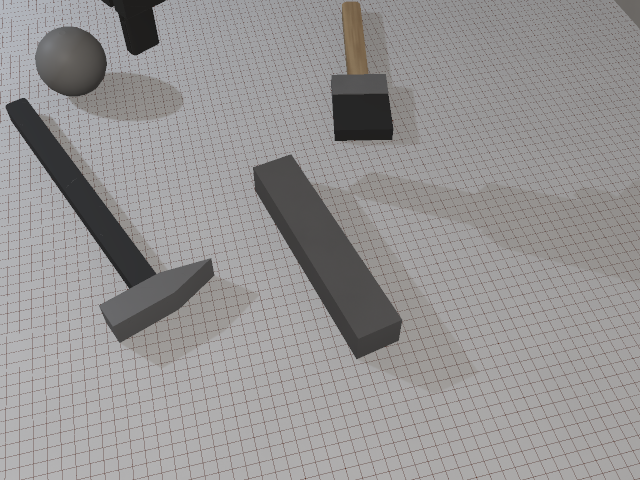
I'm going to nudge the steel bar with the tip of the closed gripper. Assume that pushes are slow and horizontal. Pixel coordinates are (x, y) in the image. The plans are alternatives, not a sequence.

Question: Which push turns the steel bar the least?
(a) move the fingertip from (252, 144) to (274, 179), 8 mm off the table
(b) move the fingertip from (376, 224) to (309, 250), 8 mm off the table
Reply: (a)

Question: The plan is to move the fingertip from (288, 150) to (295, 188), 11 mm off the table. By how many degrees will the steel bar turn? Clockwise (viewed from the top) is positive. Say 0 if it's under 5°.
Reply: 0

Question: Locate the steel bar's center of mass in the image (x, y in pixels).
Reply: (321, 248)

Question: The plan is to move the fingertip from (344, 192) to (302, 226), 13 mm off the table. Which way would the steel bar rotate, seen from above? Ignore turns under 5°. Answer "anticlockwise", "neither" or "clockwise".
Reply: anticlockwise

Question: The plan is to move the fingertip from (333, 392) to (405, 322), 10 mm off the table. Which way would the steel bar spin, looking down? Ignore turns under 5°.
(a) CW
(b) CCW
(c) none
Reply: b

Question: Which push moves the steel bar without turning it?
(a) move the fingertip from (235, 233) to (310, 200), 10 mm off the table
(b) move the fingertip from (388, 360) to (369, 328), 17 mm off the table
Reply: (b)
